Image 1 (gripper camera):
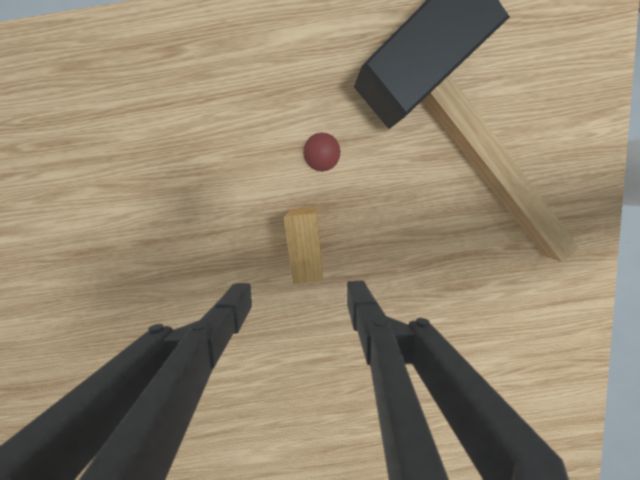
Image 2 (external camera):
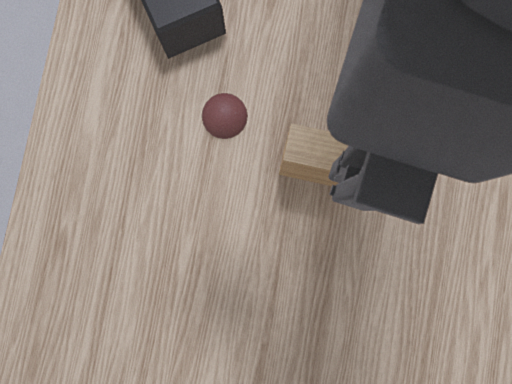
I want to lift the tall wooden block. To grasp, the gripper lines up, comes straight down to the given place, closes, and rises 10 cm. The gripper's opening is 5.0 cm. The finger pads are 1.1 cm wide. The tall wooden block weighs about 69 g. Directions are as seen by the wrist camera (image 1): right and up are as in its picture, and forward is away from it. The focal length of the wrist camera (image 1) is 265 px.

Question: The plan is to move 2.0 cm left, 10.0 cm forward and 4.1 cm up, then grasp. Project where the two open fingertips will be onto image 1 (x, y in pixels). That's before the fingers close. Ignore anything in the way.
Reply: (258, 227) and (313, 226)

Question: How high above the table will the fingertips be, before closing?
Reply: 5.2 cm

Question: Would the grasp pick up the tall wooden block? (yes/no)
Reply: no
